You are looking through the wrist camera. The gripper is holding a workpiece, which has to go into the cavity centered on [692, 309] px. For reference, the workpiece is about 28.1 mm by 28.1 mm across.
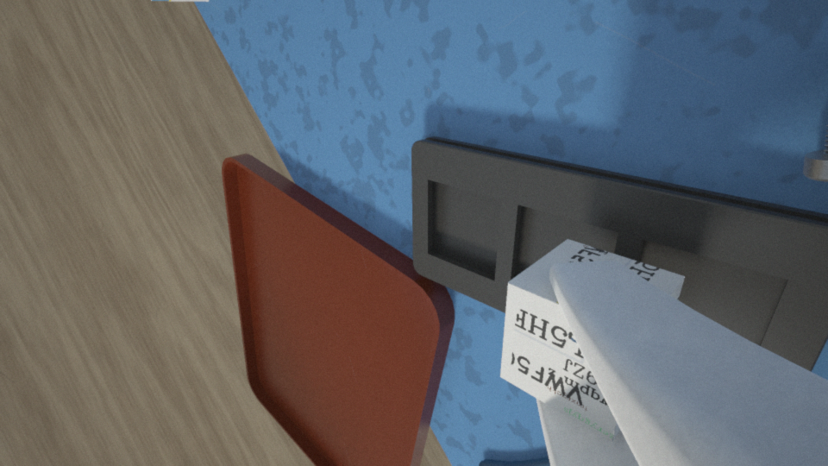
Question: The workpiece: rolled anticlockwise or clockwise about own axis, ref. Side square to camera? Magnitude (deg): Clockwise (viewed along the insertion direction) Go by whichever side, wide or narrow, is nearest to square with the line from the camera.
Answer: Anticlockwise, 24 deg
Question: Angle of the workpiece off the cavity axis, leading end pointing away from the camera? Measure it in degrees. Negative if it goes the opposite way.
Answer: -1
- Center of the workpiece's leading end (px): (611, 303)
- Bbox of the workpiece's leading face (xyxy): [555, 238, 685, 370]
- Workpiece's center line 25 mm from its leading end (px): (566, 352)
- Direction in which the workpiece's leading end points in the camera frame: [0.69, -0.33, 0.64]
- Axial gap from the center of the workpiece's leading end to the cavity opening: 0.0120 m
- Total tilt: 2 deg
